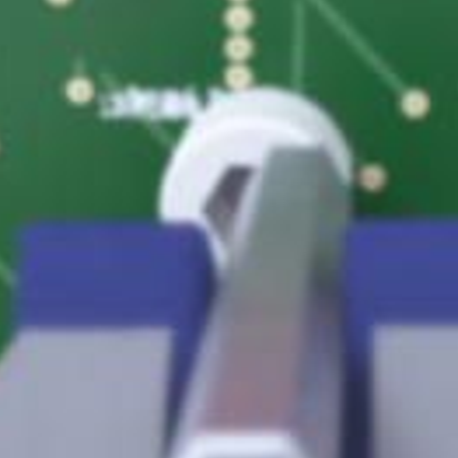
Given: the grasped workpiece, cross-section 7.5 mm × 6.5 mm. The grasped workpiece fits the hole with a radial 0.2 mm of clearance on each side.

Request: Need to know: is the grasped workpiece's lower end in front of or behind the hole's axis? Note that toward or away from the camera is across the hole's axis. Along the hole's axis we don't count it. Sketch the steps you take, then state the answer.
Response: Tip at [298, 188], hole at [254, 211]
Gap along the axis ≈ 2.2 mm
Pushed straight in, it lands at [299, 180]
Its miss has a component of 39.7 px toward the viewer
Scale that way ≈ 13.44 px/mm
Offset = 39.7 / 13.44 = 3.0 mm
Final answer: in front
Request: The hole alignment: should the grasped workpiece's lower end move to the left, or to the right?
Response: left
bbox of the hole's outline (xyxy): [202, 164, 306, 257]
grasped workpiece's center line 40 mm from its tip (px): [259, 421]
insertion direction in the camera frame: [-0.01, -0.32, 0.95]
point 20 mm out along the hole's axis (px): [231, 307]
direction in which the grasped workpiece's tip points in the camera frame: [-0.01, -0.32, 0.95]
